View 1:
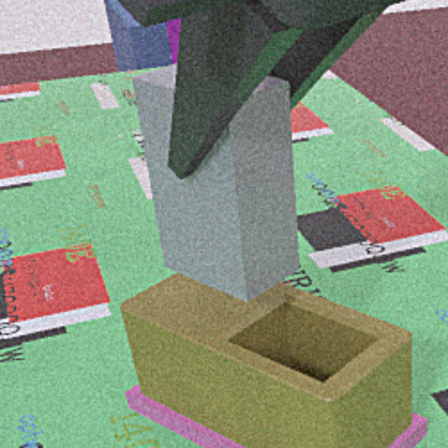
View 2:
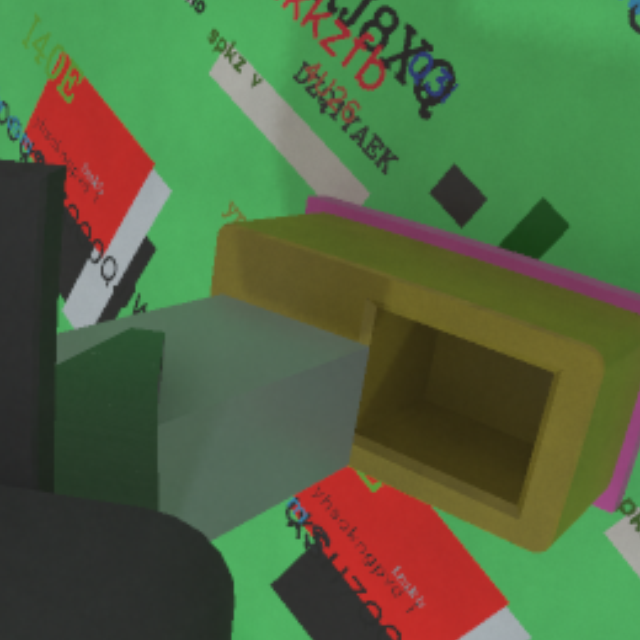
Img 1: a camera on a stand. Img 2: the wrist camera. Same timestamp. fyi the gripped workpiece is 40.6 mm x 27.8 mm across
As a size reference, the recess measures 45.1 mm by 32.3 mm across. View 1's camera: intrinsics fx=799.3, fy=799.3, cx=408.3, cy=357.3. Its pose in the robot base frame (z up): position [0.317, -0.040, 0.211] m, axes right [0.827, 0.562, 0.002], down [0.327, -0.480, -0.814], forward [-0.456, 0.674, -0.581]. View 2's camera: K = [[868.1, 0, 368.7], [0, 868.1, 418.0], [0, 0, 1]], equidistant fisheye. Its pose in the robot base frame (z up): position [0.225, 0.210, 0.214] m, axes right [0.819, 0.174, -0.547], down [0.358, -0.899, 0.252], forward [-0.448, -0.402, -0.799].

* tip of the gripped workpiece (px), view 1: [232, 269]
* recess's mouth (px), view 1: [302, 334]
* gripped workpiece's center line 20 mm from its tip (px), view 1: [226, 219]
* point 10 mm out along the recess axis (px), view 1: [300, 311]
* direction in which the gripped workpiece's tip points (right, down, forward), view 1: [-0.03, 0.81, 0.59]
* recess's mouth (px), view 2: [442, 406]
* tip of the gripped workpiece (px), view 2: [284, 376]
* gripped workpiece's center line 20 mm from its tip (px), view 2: [226, 398]
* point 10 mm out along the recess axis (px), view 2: [420, 418]
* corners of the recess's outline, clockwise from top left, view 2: [372, 308], [550, 374], [513, 508], [348, 434]
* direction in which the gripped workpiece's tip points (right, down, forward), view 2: [0.52, -0.26, 0.81]
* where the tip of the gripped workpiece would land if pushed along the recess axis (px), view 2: [329, 361]
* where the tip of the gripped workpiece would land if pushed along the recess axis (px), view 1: [238, 308]
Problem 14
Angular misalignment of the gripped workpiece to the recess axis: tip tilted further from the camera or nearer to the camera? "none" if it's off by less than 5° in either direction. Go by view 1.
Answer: none
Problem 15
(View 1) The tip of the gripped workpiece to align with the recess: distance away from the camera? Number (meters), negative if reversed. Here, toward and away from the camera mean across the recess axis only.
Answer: -0.0225
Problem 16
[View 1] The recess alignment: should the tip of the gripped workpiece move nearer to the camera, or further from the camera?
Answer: nearer
